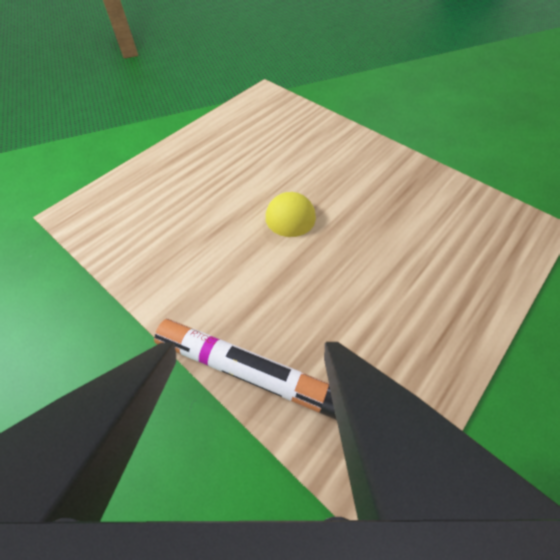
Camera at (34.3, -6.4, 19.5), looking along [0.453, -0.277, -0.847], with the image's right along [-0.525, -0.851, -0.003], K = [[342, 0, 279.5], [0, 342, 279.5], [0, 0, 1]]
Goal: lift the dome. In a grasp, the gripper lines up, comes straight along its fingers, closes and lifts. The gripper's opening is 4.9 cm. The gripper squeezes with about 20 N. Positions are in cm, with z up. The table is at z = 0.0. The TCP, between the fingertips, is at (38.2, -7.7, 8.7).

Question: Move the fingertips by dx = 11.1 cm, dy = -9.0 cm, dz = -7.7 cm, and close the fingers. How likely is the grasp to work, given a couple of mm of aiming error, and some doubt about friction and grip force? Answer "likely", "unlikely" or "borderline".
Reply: borderline

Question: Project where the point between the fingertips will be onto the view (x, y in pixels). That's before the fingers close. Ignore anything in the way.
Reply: (291, 204)

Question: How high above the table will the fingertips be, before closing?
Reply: 1.0 cm
